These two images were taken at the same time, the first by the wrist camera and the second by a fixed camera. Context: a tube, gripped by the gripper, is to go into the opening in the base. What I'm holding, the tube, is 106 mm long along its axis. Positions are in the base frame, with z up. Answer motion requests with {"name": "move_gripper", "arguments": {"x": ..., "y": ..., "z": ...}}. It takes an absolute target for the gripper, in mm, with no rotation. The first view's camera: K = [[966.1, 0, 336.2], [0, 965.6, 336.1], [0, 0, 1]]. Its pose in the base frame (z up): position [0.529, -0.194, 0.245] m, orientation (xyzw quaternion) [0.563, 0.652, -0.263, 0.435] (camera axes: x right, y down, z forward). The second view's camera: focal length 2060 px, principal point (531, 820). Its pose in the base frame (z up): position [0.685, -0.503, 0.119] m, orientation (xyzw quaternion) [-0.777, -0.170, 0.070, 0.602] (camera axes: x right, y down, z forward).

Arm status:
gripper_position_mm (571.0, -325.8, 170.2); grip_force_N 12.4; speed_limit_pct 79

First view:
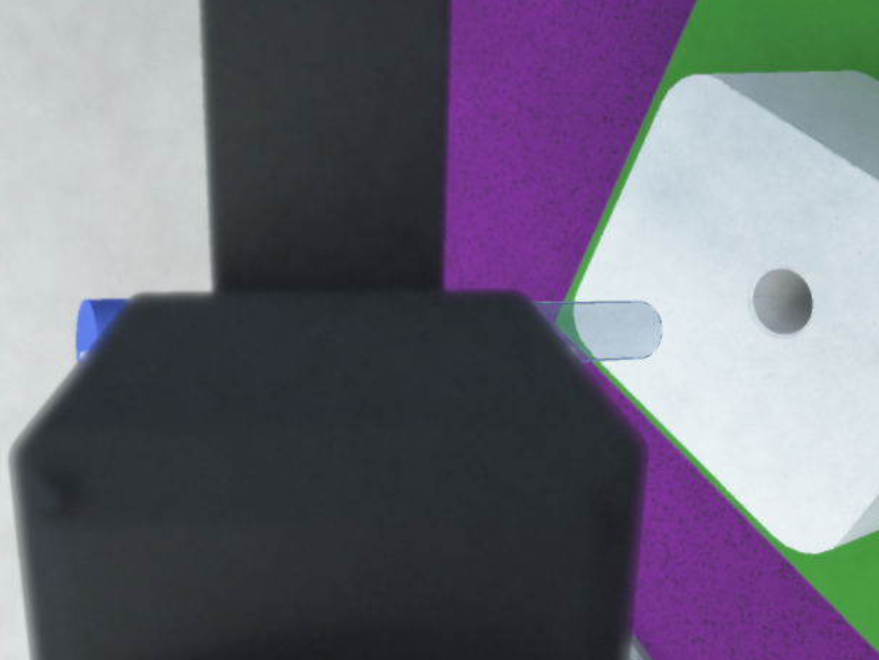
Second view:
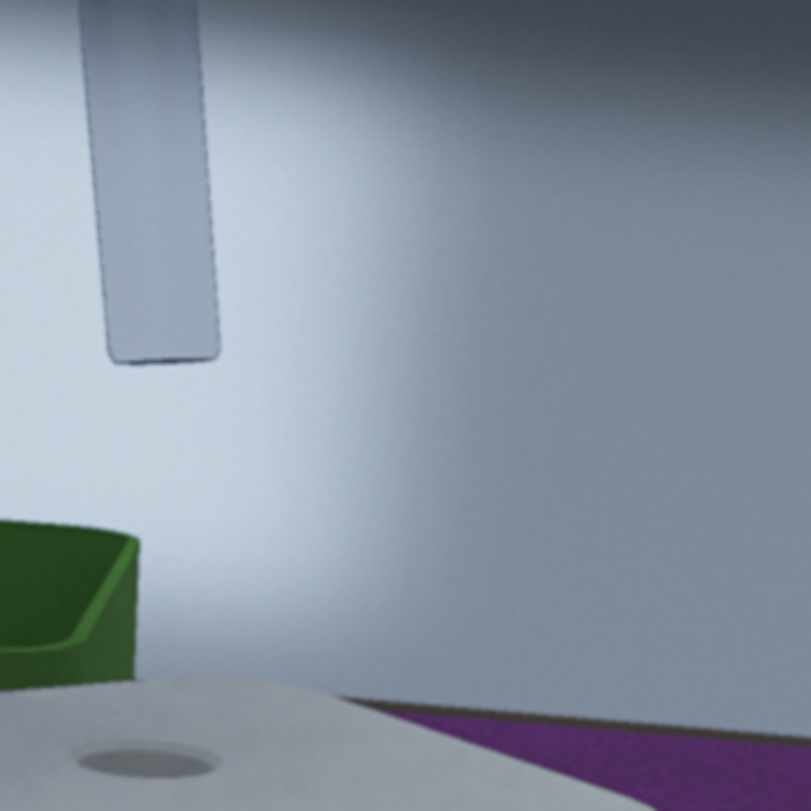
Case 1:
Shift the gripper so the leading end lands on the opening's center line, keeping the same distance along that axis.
{"name": "move_gripper", "arguments": {"x": 571.0, "y": -325.8, "z": 170.2}}
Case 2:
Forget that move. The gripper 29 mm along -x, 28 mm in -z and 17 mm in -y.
{"name": "move_gripper", "arguments": {"x": 542.0, "y": -342.8, "z": 142.2}}
